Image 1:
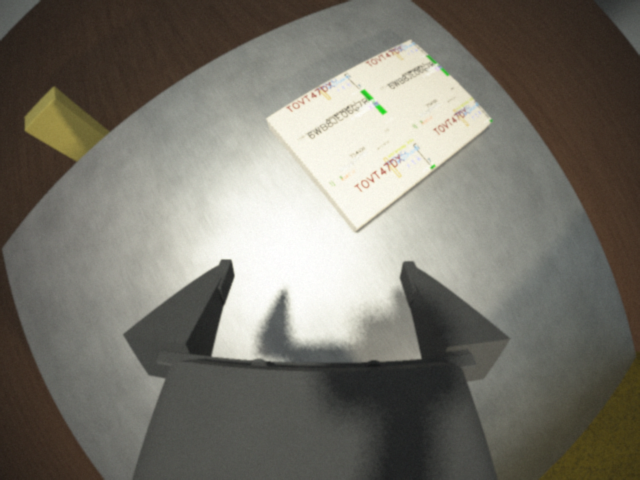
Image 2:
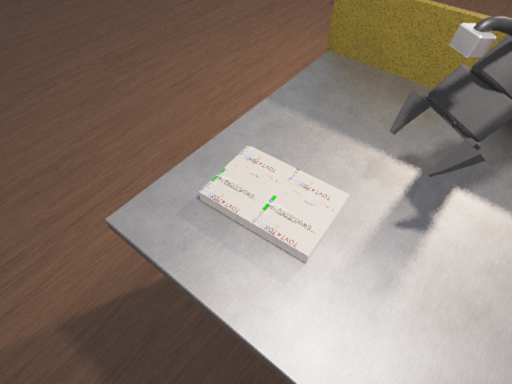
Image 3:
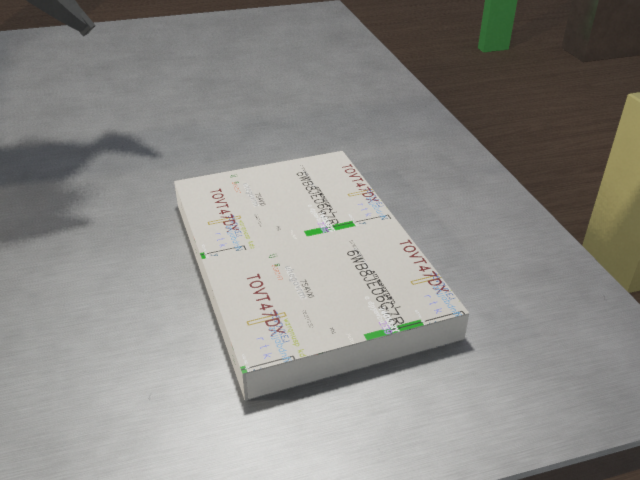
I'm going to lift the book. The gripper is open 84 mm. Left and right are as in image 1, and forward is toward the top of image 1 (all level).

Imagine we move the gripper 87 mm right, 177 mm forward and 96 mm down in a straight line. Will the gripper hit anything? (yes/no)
no
